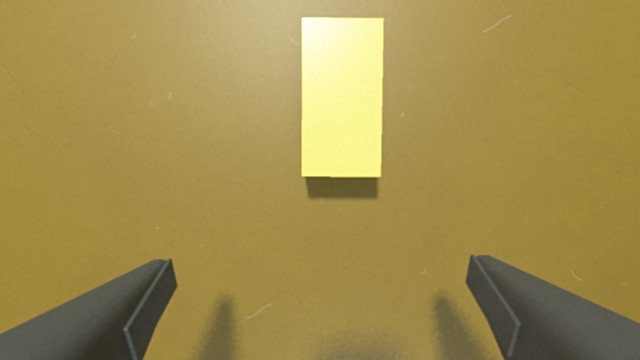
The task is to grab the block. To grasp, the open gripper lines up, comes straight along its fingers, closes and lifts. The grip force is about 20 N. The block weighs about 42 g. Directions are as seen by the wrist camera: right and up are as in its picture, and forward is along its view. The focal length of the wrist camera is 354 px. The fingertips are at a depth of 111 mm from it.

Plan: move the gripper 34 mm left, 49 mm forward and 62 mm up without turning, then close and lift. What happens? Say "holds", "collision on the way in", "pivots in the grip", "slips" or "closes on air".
collision on the way in

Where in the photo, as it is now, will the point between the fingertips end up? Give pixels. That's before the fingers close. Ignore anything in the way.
(246, 106)

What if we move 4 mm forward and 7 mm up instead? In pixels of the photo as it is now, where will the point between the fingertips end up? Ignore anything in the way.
(321, 246)

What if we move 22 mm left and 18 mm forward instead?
(261, 257)

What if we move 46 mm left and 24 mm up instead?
(175, 194)

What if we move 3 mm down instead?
(321, 280)

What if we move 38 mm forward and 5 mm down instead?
(320, 258)

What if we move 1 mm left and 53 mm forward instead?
(319, 241)
